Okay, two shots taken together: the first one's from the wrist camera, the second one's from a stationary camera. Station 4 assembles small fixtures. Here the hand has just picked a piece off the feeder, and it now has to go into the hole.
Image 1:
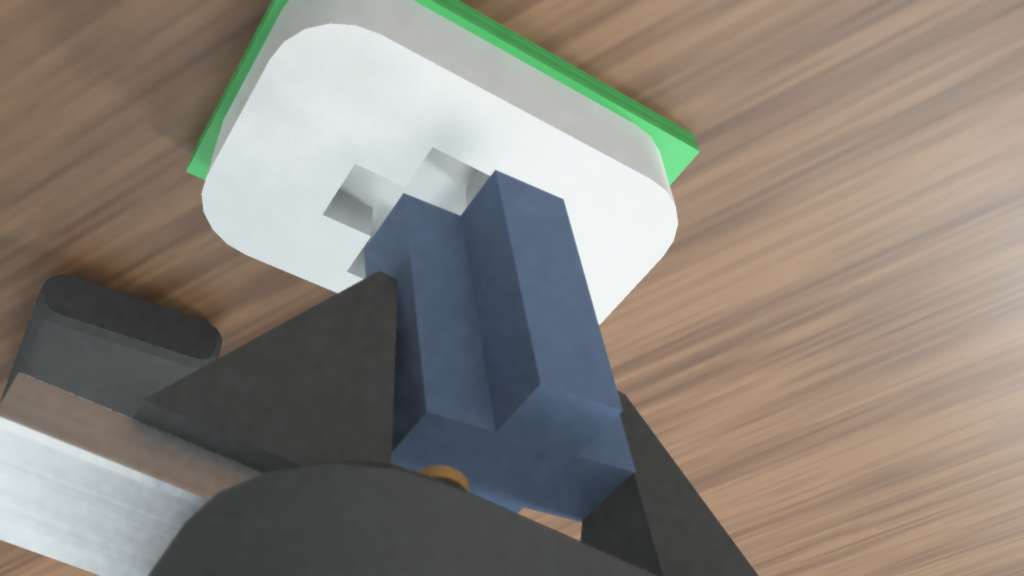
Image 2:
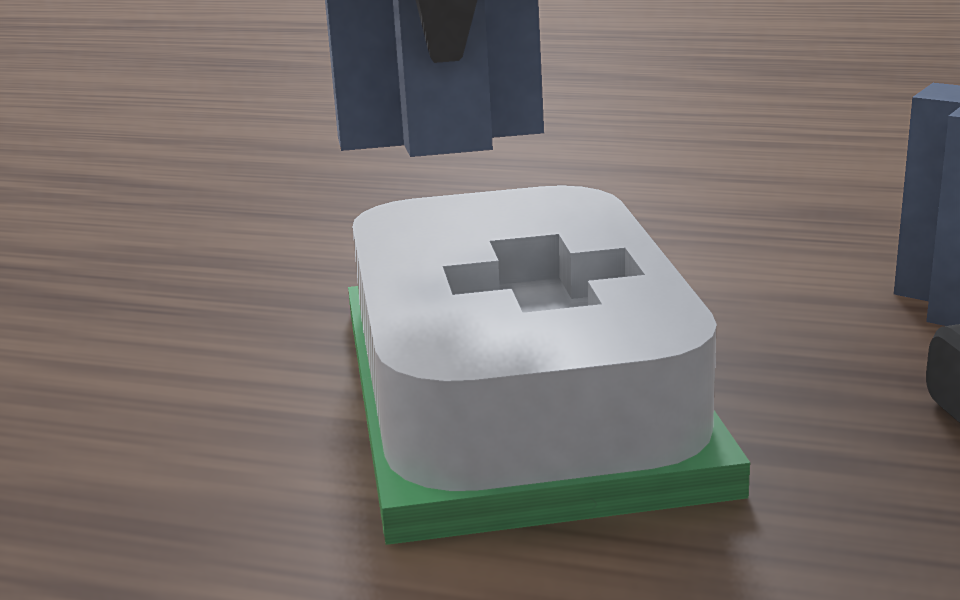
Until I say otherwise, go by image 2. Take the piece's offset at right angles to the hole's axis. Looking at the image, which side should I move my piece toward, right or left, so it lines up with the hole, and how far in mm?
Right, 15.2 mm
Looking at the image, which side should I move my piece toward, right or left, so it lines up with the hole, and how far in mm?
Right, 15.2 mm
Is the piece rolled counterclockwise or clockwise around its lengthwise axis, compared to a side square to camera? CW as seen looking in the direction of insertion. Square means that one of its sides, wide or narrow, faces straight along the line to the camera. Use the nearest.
counterclockwise
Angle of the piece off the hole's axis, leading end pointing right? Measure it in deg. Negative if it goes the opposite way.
0.7
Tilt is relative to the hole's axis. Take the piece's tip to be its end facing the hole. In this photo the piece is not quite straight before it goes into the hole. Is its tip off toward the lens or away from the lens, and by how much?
Toward the lens, 6.0°
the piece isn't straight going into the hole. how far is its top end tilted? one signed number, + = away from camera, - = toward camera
+6.0°
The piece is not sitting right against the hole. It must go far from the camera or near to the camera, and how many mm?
Far from the camera, by 1.1 mm.
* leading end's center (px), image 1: (473, 256)
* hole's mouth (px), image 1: (418, 226)
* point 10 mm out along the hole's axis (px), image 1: (417, 263)
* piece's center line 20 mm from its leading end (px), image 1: (490, 355)
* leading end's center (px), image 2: (439, 135)
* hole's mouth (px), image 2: (542, 270)
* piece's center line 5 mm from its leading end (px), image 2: (436, 102)
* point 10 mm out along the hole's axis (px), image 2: (540, 212)
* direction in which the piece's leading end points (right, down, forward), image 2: [0.06, 0.95, 0.30]
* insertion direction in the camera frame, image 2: [0.05, 0.91, 0.40]
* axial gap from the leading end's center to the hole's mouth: 23.6 mm
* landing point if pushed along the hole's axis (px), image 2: (447, 277)
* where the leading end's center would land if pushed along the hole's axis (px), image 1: (470, 167)
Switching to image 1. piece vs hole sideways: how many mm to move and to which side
8.8 mm, left
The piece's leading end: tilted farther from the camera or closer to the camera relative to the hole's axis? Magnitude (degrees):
3.2° closer
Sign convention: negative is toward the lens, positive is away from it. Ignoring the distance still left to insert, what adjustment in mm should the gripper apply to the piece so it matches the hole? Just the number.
12.5
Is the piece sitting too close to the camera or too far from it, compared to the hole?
Too close
